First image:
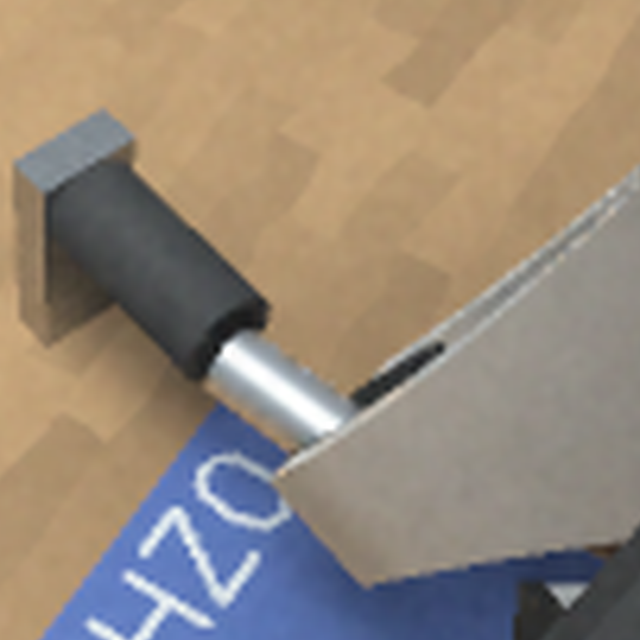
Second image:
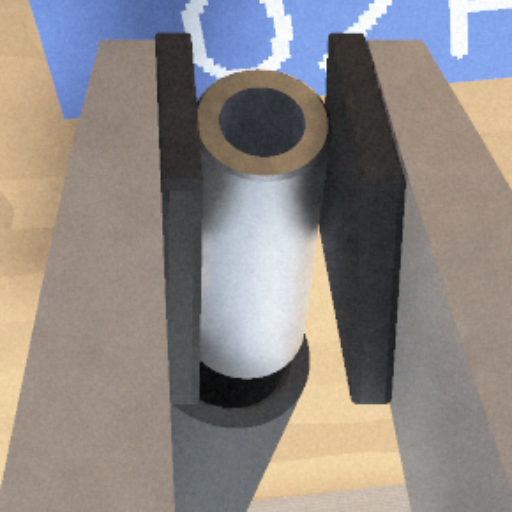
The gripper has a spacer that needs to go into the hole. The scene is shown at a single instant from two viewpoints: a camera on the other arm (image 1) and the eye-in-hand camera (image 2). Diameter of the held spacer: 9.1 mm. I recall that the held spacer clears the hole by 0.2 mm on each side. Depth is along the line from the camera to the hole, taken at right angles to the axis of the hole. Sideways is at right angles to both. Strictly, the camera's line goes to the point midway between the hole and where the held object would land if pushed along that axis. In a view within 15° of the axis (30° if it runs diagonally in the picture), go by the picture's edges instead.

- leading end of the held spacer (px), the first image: (230, 360)
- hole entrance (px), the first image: (228, 340)
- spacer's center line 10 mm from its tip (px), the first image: (298, 410)
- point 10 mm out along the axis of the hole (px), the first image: (286, 397)
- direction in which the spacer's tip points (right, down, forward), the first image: [-0.72, -0.56, 0.40]
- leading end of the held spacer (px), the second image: (243, 323)
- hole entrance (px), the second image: (225, 348)
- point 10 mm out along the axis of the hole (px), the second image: (253, 276)
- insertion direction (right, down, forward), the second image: [-0.16, 0.69, 0.70]
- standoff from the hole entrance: 0.0017 m
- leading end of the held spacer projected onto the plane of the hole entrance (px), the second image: (239, 335)
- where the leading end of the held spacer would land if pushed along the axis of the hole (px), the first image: (221, 350)

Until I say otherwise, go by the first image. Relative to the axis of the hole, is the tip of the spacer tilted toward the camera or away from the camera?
toward

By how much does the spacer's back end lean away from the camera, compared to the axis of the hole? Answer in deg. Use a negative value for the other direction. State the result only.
+4

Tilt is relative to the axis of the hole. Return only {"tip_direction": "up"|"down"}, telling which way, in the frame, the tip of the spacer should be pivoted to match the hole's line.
{"tip_direction": "up"}

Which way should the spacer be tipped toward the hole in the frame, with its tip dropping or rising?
rising

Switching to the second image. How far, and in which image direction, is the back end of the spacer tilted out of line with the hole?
9° to the left
